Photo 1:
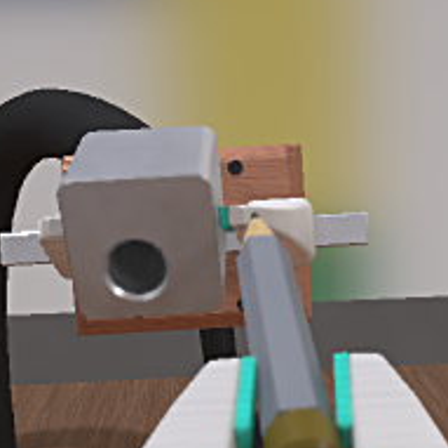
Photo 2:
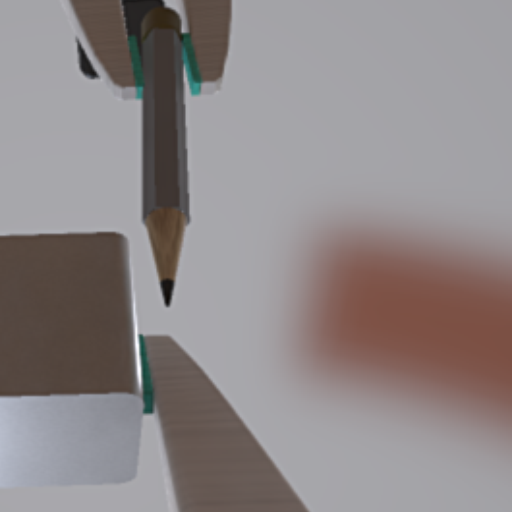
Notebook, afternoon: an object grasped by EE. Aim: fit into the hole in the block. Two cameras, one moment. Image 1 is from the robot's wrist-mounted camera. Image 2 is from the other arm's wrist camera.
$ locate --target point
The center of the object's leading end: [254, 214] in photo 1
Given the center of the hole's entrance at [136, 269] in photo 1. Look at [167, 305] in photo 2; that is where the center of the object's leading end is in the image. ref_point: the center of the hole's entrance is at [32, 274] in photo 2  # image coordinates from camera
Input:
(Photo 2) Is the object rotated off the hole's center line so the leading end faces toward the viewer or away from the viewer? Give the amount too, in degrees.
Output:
Toward, 0.4 degrees

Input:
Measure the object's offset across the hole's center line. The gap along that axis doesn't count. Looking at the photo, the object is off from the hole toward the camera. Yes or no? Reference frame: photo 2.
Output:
No

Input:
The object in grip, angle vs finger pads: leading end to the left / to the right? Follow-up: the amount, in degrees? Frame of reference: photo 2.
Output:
Left, 7.0 degrees

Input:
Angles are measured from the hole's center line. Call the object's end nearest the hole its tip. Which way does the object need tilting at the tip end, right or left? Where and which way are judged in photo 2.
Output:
Right

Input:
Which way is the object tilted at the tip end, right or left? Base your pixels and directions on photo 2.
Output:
Left
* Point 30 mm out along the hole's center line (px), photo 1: [120, 333]
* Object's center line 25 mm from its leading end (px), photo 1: [263, 260]
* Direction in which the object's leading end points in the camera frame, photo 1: [-0.14, -0.51, 0.85]
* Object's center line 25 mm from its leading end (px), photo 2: [165, 216]
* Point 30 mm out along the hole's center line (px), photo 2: [32, 166]
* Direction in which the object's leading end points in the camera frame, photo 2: [-0.05, 0.83, -0.55]
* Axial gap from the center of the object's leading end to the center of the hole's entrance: 0 mm
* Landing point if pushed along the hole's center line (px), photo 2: [167, 306]
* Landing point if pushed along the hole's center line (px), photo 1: [254, 214]
